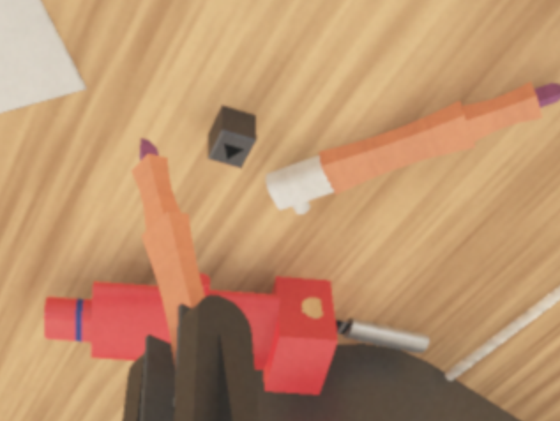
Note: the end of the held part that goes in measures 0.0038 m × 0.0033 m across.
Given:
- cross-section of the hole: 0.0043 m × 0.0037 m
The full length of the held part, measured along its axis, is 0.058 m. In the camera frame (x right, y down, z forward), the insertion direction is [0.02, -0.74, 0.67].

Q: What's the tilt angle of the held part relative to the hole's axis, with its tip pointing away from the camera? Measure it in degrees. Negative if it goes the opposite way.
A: -15.5

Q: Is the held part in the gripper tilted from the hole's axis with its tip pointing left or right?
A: left

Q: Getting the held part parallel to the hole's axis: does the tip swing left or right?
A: right

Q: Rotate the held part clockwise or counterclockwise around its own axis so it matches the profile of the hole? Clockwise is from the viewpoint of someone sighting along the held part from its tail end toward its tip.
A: counterclockwise

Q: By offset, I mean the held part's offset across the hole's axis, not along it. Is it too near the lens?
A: Yes

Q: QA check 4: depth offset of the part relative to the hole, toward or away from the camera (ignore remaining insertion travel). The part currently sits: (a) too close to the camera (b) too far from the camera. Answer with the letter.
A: a

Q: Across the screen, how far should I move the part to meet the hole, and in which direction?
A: 16.5 mm to the right
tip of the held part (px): [143, 140]
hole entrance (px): [231, 150]
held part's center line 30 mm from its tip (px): [180, 284]
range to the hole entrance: 17.1 cm
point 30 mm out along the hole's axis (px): [234, 269]
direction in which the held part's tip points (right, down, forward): [-0.23, -0.87, 0.43]
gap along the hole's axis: 2.6 mm
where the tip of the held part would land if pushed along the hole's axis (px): [143, 130]
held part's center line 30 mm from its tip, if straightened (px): [132, 261]
